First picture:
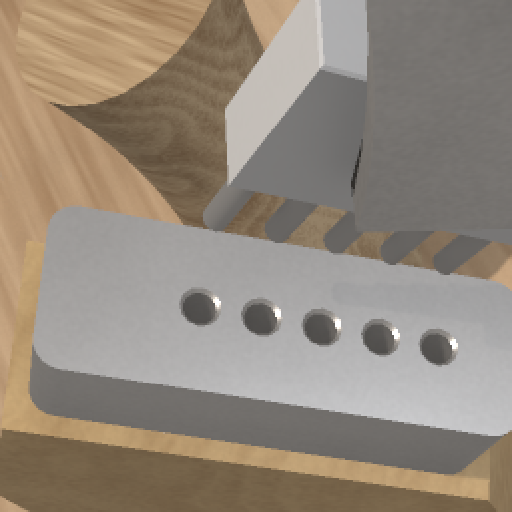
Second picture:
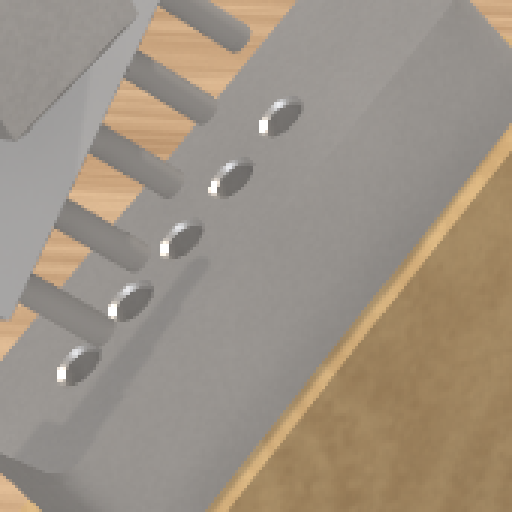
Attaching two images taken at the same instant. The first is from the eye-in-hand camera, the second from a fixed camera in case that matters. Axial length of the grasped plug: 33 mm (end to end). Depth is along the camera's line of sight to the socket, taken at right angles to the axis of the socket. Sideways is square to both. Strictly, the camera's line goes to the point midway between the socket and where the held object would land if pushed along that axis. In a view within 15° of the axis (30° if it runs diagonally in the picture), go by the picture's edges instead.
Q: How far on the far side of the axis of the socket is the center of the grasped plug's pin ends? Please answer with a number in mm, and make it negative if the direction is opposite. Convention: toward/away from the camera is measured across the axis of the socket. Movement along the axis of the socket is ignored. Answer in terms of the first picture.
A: 5.4
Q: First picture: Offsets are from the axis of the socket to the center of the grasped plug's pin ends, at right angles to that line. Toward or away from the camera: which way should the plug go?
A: Toward the camera
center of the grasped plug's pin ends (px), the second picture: (172, 184)
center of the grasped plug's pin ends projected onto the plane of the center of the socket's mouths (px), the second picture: (227, 240)
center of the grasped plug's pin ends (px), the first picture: (334, 242)
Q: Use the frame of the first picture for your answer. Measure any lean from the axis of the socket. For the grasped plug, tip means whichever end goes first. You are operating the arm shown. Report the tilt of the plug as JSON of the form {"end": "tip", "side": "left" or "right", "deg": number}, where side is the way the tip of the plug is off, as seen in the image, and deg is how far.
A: {"end": "tip", "side": "left", "deg": 11.4}
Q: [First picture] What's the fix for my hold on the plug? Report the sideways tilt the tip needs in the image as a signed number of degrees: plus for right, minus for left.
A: 11.4°
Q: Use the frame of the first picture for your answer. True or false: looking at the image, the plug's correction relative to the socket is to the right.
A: True
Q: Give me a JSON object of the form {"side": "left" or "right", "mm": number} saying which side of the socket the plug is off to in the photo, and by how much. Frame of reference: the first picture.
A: {"side": "left", "mm": 4.0}
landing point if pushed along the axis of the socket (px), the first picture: (313, 280)
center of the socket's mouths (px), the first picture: (321, 326)
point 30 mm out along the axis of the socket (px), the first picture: (405, 191)
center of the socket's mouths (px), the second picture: (181, 239)
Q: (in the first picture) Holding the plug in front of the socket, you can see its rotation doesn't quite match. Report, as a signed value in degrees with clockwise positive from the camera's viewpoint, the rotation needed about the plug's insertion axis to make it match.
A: +7.3 degrees
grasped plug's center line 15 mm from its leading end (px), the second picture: (59, 116)
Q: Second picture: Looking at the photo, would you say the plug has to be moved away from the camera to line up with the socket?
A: Yes
